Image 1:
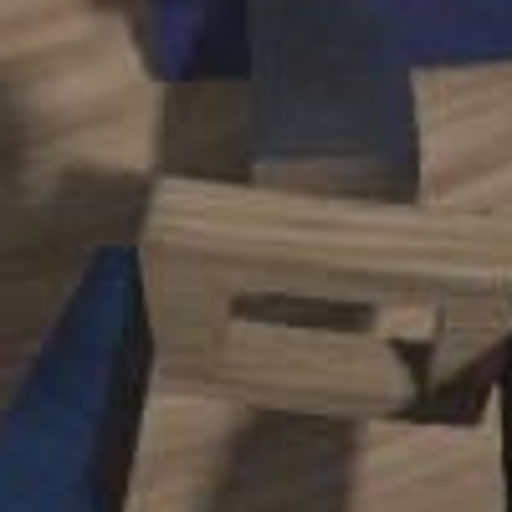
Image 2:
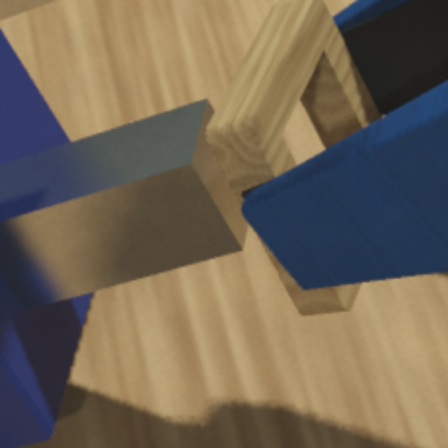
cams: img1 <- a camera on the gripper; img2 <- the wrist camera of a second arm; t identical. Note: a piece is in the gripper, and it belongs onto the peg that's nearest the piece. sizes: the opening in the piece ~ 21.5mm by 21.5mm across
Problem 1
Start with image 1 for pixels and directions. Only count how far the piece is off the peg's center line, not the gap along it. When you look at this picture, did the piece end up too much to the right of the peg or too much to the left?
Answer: left

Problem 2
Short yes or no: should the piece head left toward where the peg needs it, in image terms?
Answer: No

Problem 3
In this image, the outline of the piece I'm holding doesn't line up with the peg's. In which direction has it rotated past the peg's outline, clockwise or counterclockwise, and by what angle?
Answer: Clockwise, 2°.

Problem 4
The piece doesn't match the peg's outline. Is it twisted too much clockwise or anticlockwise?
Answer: clockwise

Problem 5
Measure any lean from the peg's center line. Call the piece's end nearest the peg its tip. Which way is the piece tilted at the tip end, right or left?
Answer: Right

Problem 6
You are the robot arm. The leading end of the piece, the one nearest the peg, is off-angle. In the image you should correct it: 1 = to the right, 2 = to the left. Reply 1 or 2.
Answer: 2

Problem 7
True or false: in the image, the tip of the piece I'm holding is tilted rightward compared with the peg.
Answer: True
